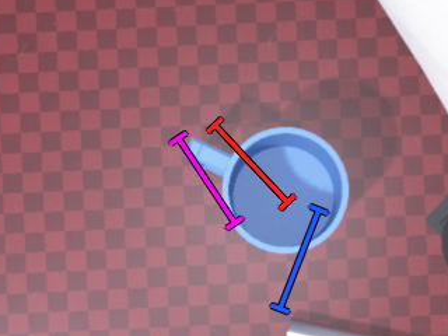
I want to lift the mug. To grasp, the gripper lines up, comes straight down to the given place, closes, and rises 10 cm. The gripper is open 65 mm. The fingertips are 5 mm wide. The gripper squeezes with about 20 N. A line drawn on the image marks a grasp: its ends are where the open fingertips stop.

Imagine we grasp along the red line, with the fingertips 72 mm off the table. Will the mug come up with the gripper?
Yes
